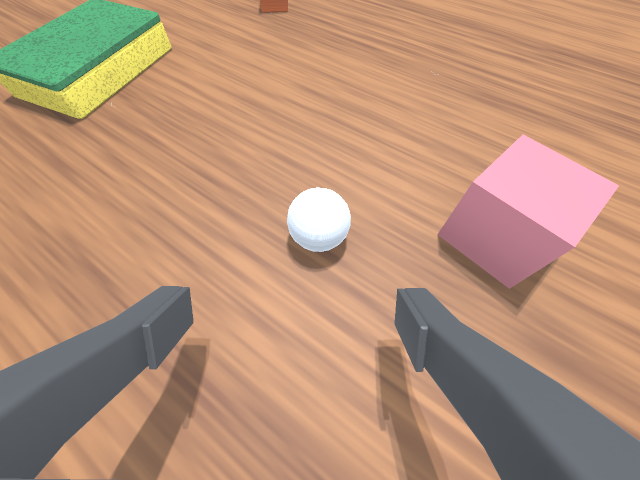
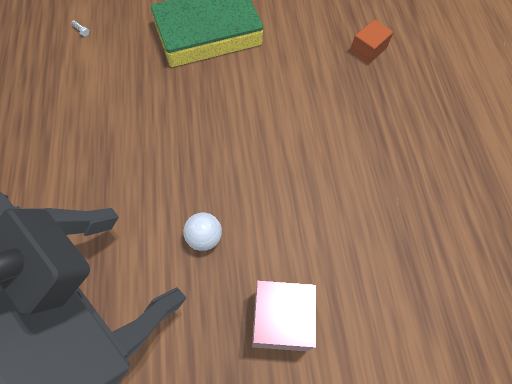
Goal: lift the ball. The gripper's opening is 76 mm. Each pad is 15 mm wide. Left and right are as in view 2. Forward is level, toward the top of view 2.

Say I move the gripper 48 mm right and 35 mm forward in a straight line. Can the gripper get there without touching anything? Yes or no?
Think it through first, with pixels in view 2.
Path of the gripper's tip: [143, 256] to [206, 216]
Height above the table: 35 mm to 35 mm
Nothing is in the way.
Answer: Yes
